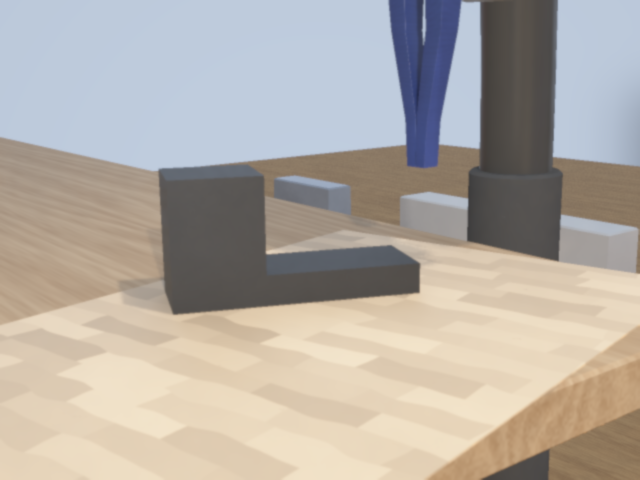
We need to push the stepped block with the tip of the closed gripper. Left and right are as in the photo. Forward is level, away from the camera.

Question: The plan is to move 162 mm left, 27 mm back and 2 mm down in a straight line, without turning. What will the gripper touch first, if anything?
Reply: The stepped block
